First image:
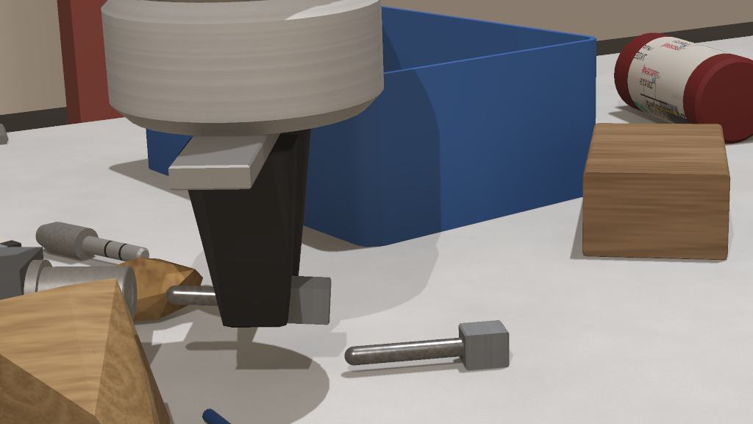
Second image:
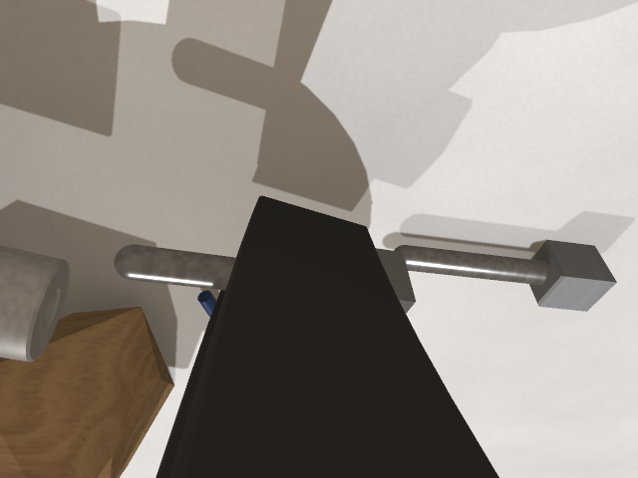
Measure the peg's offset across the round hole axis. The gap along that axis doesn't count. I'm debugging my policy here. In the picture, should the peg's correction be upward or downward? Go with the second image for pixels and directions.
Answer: Downward

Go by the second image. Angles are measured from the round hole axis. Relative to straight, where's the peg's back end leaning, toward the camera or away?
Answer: It's leaning toward the camera.

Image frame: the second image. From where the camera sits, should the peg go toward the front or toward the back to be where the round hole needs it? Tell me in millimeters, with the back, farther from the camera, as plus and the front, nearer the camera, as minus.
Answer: +7.0 mm

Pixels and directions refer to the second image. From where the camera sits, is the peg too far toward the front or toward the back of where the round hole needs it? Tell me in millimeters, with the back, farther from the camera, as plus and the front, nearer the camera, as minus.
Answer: -7.0 mm

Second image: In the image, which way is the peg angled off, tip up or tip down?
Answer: Tip down

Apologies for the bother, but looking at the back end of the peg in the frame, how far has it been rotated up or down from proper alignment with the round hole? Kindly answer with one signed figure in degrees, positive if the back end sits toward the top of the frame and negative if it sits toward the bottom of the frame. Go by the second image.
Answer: +7°

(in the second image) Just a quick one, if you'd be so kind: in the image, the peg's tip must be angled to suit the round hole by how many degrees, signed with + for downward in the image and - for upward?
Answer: -7°
